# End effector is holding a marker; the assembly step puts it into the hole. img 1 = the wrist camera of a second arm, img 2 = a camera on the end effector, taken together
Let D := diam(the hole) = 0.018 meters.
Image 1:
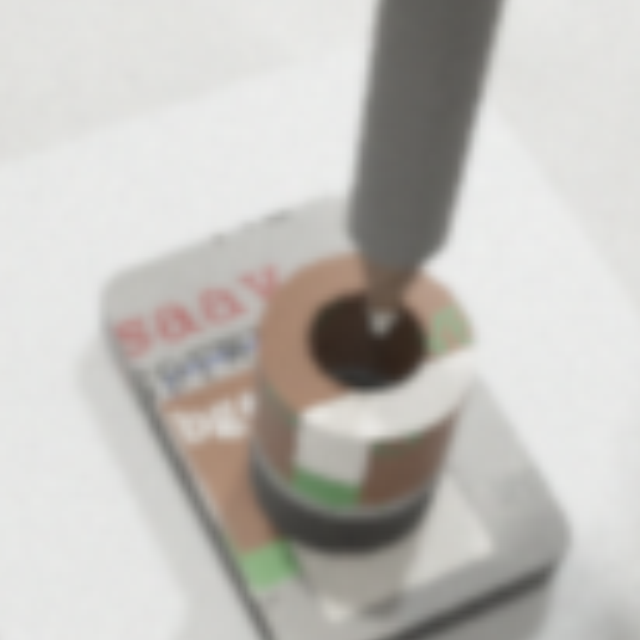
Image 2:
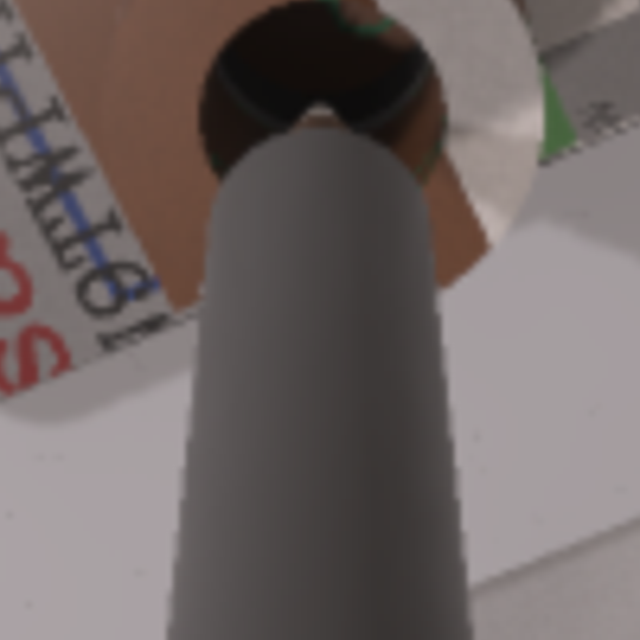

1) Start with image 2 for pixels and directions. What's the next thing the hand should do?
It's lined up and straight, so push it straight in.

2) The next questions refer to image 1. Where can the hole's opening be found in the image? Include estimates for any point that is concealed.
[368, 341]

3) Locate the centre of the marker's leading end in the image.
[379, 327]

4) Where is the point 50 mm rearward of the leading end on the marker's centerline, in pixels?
[421, 100]

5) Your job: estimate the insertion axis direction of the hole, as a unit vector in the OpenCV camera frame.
[-0.01, 0.38, 0.92]

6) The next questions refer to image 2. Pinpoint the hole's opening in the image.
[322, 118]

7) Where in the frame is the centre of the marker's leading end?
[320, 115]

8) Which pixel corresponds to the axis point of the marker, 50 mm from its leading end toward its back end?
[320, 386]

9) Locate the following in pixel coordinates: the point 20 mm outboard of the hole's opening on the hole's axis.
[323, 209]

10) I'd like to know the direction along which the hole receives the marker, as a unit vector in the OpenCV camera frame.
[0.00, -0.38, 0.92]

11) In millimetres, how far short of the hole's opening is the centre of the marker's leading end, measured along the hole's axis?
3.5 mm

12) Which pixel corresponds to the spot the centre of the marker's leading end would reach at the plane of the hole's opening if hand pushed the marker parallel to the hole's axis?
[320, 101]

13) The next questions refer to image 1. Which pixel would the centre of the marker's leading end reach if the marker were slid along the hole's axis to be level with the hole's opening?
[376, 340]
